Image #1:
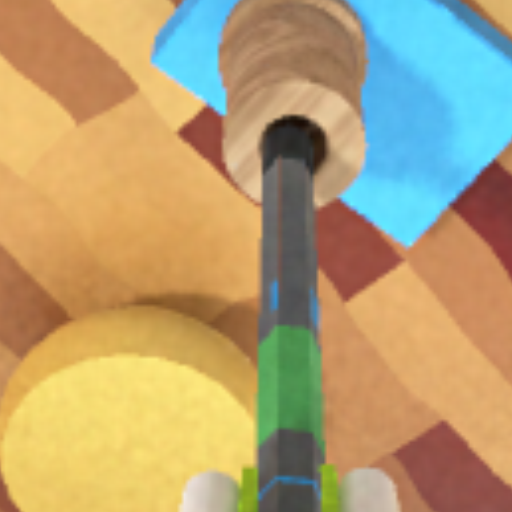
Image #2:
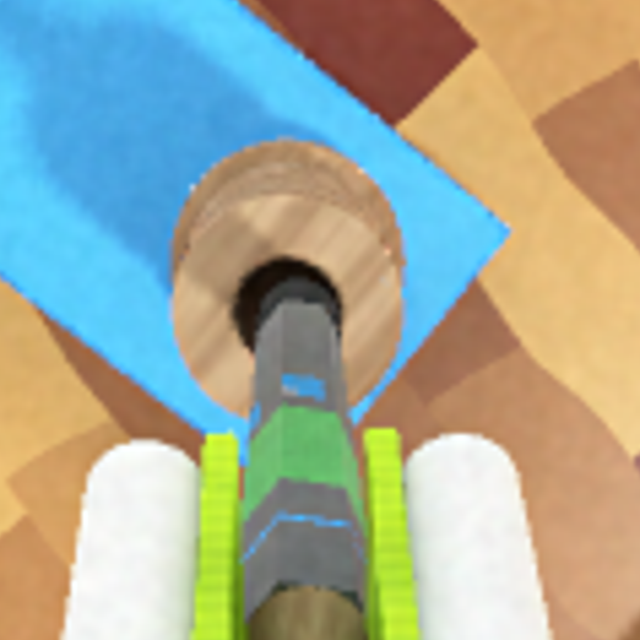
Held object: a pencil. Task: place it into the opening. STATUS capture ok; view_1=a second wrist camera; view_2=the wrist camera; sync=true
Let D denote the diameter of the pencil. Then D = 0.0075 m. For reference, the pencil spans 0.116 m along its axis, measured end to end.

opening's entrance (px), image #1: (294, 147)
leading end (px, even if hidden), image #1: (287, 145)
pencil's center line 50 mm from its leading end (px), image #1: (289, 316)
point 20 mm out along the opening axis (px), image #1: (295, 207)
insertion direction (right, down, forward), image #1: [-0.01, -0.48, 0.88]
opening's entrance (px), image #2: (287, 313)
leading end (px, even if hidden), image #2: (298, 317)
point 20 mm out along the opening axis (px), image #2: (287, 350)
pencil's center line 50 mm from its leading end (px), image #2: (301, 431)
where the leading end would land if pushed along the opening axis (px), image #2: (298, 317)
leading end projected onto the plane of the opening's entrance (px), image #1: (287, 145)
